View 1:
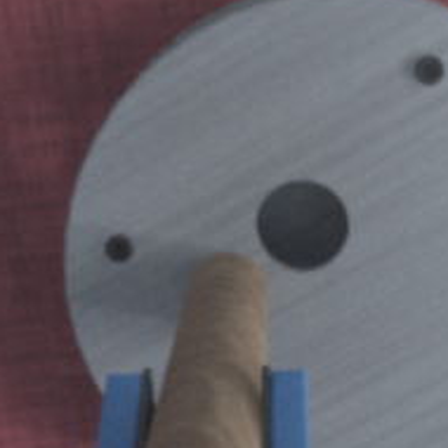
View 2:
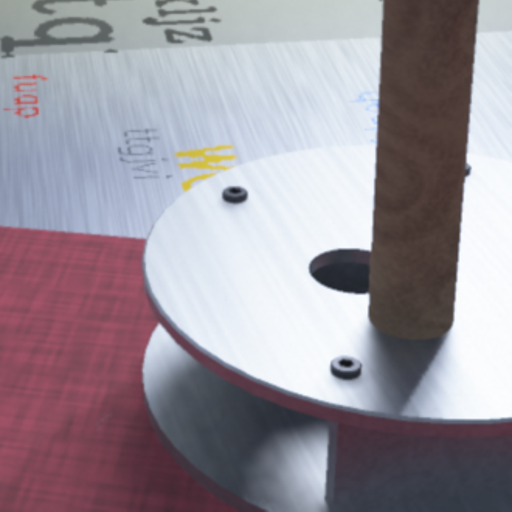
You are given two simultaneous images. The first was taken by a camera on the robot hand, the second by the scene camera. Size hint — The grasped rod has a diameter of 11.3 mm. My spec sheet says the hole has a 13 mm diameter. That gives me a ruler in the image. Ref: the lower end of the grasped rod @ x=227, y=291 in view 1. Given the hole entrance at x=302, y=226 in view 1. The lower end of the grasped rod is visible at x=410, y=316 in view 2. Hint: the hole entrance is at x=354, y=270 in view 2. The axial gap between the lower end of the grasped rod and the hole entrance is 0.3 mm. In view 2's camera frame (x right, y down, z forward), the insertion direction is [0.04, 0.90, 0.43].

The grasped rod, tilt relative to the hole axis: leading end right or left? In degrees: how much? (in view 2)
right, 1.1°
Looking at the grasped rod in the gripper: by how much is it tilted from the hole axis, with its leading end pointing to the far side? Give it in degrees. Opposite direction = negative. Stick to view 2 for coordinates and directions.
-0.4
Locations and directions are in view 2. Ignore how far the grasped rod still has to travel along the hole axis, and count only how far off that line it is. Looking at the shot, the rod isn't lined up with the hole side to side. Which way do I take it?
Left
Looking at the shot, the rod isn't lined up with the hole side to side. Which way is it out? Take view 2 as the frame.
Right
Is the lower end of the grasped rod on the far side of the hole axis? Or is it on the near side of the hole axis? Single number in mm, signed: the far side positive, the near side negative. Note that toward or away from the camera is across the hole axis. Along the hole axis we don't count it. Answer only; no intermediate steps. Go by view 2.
-11.3
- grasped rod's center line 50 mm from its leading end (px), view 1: x=210, y=410
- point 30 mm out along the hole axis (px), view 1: x=304, y=284
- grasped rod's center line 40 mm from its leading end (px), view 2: x=428, y=40
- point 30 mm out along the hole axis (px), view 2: x=367, y=77
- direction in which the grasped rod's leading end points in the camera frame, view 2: [0.06, 0.90, 0.42]
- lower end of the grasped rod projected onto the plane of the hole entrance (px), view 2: x=410, y=318
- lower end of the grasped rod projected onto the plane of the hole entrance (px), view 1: x=227, y=290
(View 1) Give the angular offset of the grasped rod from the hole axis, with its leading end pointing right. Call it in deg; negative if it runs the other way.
-0.3
